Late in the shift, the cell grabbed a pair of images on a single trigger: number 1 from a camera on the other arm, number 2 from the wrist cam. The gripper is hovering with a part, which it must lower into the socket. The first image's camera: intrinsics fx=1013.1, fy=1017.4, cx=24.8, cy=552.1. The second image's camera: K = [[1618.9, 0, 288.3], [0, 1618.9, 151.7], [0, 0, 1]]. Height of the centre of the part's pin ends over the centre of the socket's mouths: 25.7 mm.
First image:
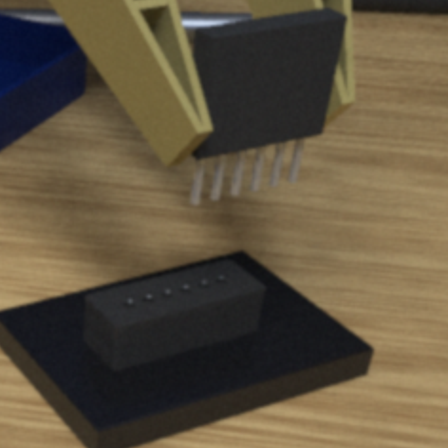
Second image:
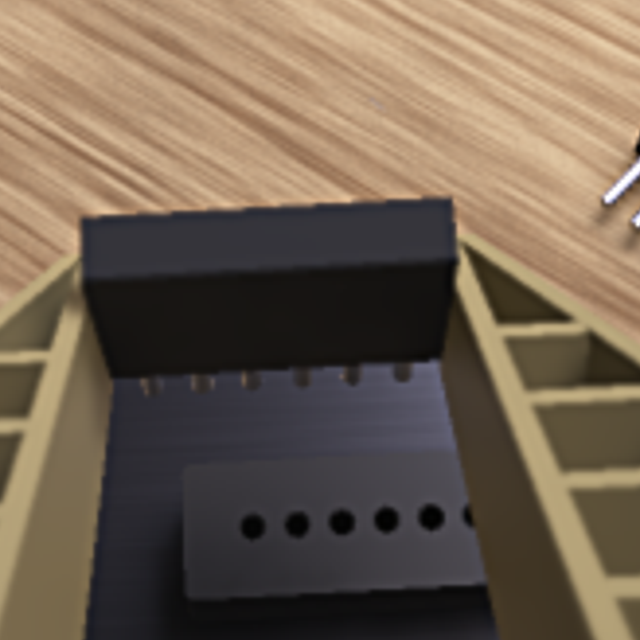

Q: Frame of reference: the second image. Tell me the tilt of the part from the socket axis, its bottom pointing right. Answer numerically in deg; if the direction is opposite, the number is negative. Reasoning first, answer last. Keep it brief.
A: Bottom at (277, 380)
30 mm back along its center line: (269, 256)
If it were straight, that would be at (271, 256)
The difference has a component of 2.0 px left
At about 11.72 px/mm, that's 2.0 / 11.72 = 0.2 mm
Its rear end leans asin(0.2 / 30) = 0° that way
=> 0
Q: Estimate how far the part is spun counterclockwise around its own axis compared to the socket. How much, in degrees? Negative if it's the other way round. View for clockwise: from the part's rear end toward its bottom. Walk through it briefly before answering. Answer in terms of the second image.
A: Across its bottom, its midline runs from (145, 387) to (409, 373)
Matched to the socket, that would run from (145, 387) to (409, 373)
So it's rolled about 0°
=> 0
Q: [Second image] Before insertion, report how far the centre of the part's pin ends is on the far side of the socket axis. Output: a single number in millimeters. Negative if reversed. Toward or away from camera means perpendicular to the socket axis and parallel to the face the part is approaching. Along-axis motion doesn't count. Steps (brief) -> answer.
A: The second image: bottom at (277, 380), socket at (363, 521)
The first image: bottom at (244, 191), socket at (176, 291)
Let g be the gap along the axis, d the offset away from the second image's camera, and s the offset to the right in the second image
s ≈ -9.6 mm
In the second image it looks 12.8 mm out along the axis: 0.27 g + 0.96 d + 0.09 s = 12.8
In the first image it looks 21.9 mm out along the axis: 0.87 g - 0.42 d - 0.25 s = 21.9
Solving: g = 25.8 mm, d = 7.0 mm
=> 7.0
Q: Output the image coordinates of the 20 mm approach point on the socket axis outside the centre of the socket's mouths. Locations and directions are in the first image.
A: (186, 210)
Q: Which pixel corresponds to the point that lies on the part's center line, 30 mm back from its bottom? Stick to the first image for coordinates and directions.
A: (269, 42)
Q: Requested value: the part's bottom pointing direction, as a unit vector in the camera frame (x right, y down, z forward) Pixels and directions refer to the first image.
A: [-0.01, 0.72, 0.69]
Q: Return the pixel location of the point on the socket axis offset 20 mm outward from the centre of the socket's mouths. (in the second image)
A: (369, 467)
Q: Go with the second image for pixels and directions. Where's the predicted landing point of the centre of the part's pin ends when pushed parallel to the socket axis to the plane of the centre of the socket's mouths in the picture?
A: (281, 458)
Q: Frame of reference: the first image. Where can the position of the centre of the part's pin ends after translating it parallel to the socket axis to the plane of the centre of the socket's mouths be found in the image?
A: (227, 298)
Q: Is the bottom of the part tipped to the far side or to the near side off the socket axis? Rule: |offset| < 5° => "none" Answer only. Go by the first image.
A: none
